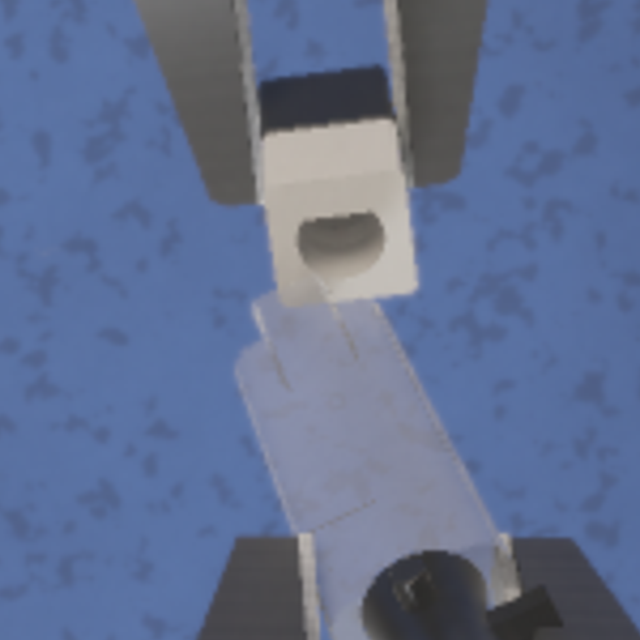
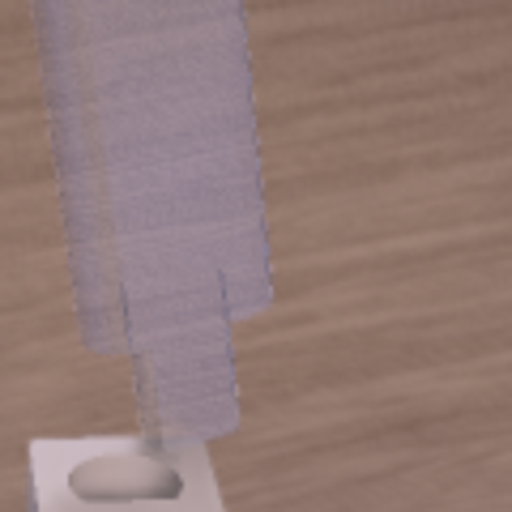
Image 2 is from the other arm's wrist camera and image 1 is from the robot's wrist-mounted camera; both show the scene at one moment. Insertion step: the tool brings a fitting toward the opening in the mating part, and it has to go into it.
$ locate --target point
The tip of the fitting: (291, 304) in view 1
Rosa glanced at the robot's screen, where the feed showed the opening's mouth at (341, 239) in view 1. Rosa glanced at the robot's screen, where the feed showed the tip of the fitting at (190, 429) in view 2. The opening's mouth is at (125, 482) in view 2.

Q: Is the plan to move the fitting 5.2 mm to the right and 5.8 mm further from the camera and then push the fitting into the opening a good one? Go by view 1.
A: No. That move goes the wrong way. Tilt the fitting's back end 8.9 degrees to the left and 4.3 degrees further from the camera, pivoting on its tip. Roll it 16.0 degrees clockwise, as seen from its back end. Shift the fitting 5.2 mm to the right and 5.8 mm nearer to the camera. Then guide it straight in.
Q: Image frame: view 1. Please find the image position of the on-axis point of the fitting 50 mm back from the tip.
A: (410, 573)
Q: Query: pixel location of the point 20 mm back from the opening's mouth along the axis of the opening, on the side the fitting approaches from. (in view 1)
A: (353, 348)
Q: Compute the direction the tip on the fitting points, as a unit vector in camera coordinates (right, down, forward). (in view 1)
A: [-0.14, -0.34, 0.93]
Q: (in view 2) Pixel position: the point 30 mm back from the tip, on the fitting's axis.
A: (146, 70)
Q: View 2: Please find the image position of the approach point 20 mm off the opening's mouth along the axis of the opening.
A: (135, 233)
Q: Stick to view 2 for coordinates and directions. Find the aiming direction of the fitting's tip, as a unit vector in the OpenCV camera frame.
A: [0.16, 0.87, 0.47]
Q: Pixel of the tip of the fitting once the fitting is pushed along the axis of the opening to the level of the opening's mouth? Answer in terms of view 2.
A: (189, 444)
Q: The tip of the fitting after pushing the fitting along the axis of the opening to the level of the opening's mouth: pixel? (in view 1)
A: (291, 297)
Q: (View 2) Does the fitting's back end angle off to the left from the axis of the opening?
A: yes
